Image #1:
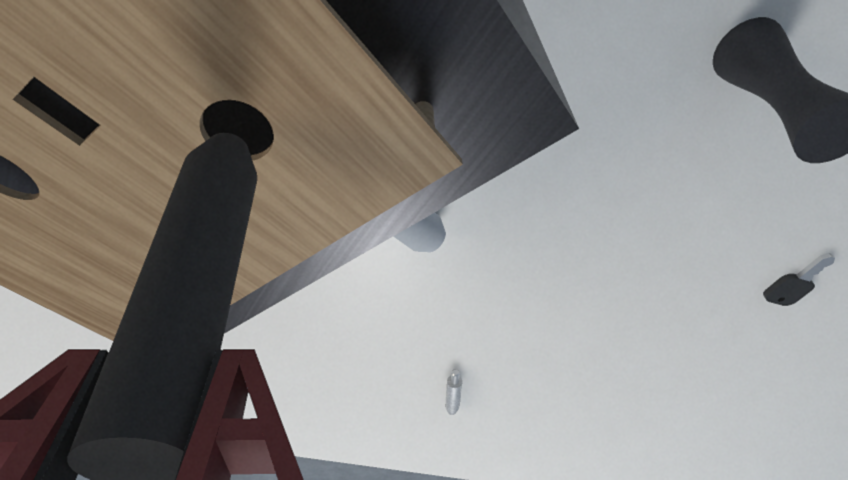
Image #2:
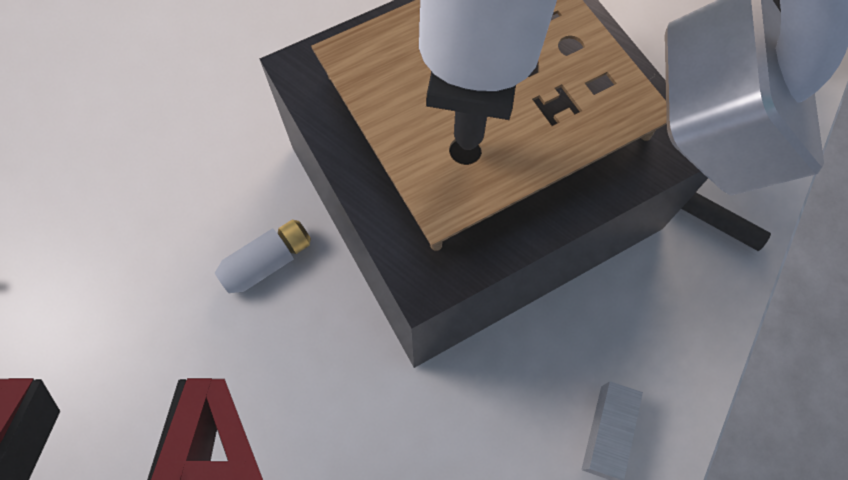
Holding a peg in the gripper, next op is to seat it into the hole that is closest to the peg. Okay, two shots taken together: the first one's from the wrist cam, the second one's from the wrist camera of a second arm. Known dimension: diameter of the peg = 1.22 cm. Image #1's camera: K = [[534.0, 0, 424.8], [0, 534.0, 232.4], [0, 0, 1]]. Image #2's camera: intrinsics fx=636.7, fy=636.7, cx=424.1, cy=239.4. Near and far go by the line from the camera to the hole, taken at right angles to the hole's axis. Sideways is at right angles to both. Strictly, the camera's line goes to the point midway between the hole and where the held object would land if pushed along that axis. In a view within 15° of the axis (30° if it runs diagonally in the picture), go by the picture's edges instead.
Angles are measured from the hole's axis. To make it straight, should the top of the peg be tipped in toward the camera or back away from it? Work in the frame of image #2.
It should be tipped 4 degrees back away from the camera.

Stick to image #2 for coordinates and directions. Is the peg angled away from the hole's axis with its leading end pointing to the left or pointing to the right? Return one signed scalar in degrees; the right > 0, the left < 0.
1
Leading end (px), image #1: [228, 149]
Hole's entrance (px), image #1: [237, 132]
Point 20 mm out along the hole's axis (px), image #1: [209, 198]
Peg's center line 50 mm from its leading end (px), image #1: [153, 399]
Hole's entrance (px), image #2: [465, 150]
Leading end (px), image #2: [468, 142]
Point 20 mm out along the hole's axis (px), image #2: [468, 124]
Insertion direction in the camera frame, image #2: [0.00, 0.37, 0.93]
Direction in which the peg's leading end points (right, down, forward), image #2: [0.01, 0.31, 0.95]
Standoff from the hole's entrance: 6.8 mm
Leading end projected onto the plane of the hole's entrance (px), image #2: [467, 150]
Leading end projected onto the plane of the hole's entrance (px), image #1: [236, 129]
